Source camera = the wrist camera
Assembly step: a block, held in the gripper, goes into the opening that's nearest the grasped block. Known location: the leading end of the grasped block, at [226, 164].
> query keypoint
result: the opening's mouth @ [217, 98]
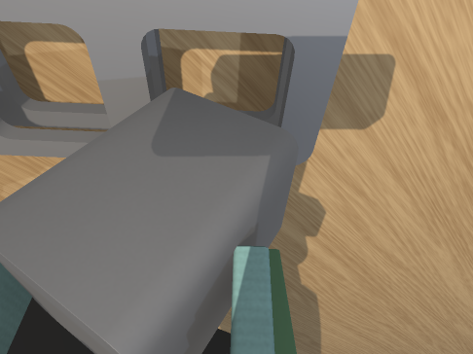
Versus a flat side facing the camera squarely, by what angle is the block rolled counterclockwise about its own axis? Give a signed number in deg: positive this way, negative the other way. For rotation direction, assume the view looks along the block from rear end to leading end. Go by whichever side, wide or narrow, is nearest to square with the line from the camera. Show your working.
Across its leading end, its midline runs from [172, 139] to [289, 194]
Square to the camera, that would run from [175, 117] to [276, 212]
So it's rolled about 29° counterclockwise
=> +29
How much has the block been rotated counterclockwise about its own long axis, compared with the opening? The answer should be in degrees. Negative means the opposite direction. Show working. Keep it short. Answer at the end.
Across its leading end, its midline runs from [172, 139] to [289, 194]
Matched to the opening, that would run from [171, 138] to [288, 194]
So it's rolled about 1° counterclockwise
=> +1
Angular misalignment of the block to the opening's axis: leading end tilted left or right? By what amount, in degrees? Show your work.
Leading end at [226, 164]
50 mm back along its center line: [106, 292]
If it were straight, that would be at [216, 332]
The difference has a component of 116.6 px left
At about 4.55 px/mm, that's 116.6 / 4.55 = 25.6 mm
Its rear end leans asin(25.6 / 50) = 31° that way, so its leading end points right
=> right, 31°
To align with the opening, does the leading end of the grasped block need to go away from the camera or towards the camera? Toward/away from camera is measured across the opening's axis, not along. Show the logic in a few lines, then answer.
Leading end at [226, 164], opening at [217, 98]
Gap along the axis ≈ 19.6 mm
Pushed straight in, it lands at [228, 125]
Its miss has a component of 26.1 px away from the camera
Scale that way ≈ 2.29 px/mm
Offset = 26.1 / 2.29 = 11.4 mm
=> towards
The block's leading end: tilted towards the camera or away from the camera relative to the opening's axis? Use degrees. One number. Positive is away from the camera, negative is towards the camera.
0
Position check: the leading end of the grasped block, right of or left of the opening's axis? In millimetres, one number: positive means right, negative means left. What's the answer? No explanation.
+4.3
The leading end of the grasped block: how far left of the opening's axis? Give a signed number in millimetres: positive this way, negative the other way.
-4.3
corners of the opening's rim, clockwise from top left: [137, 27], [298, 35], [276, 151], [158, 145]
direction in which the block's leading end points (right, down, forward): [0.53, -0.58, 0.62]
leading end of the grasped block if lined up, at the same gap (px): [214, 137]
